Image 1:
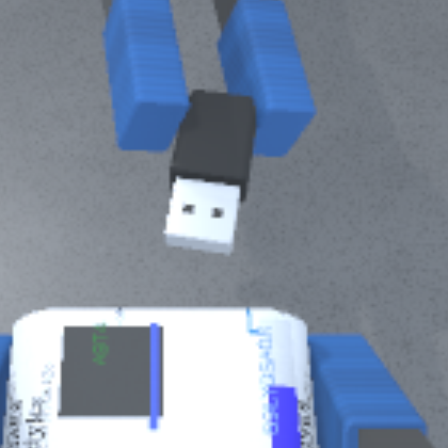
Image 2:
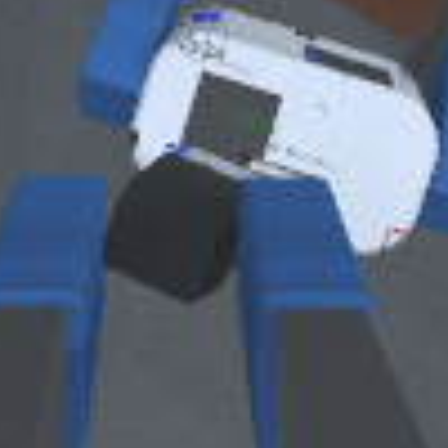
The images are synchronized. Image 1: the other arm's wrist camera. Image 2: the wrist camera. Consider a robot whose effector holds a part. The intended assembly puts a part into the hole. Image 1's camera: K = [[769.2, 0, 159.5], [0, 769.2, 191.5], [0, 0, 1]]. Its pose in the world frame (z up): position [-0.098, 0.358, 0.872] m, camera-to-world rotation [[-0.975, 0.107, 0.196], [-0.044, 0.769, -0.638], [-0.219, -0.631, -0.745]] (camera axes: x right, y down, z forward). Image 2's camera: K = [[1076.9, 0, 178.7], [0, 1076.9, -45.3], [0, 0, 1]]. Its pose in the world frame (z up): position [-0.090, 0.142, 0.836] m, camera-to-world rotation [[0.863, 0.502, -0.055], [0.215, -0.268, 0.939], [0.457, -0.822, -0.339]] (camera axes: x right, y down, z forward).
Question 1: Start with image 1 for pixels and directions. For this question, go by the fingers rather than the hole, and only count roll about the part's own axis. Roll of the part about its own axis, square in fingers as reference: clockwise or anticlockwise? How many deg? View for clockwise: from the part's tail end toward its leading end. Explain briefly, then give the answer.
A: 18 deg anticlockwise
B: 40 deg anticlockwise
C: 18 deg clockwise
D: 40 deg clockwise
Across its leading end, its midline runs from (164, 239) to (231, 249)
Square in the fingers, that would run from (166, 235) to (229, 254)
So it's rolled about 18° clockwise
=> C
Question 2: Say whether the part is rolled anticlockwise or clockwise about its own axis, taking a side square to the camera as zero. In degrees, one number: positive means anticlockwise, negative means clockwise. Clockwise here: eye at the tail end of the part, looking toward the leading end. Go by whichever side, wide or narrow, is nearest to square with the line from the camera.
-4
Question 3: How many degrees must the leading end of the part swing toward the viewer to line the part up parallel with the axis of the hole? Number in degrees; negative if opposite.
-2
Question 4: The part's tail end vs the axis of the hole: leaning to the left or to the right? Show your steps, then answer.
Leading end at (197, 244)
30 mm back along its center line: (221, 110)
If it were straight, that would be at (194, 105)
The difference has a component of 27.3 px to the right
At about 5.07 px/mm, that's 27.3 / 5.07 = 5.4 mm
Its tail end leans asin(5.4 / 30) = 10° that way, so its leading end points to the left
=> Right
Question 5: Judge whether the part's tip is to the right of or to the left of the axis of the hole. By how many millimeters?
7.9 mm right
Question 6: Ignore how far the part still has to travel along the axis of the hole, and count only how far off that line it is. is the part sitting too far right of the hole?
yes
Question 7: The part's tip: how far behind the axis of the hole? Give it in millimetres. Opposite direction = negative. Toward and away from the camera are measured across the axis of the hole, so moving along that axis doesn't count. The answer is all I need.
-3.4
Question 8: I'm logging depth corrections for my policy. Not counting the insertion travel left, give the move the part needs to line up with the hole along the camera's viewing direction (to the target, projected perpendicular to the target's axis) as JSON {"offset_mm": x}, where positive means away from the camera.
{"offset_mm": 3.4}
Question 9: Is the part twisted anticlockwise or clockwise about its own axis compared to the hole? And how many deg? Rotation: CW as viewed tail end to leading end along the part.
2 deg clockwise
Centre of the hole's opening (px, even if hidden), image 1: (153, 345)
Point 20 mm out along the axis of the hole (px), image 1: (154, 239)
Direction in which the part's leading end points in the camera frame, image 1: [-0.18, 0.85, -0.50]
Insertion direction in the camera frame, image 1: [0.00, 0.88, -0.48]
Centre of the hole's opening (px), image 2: (277, 180)
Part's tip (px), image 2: (227, 177)
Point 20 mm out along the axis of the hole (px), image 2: (272, 225)
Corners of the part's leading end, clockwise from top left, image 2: (193, 146), (271, 179), (261, 208), (183, 174)
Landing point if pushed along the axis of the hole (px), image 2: (235, 143)
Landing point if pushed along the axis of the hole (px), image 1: (200, 338)
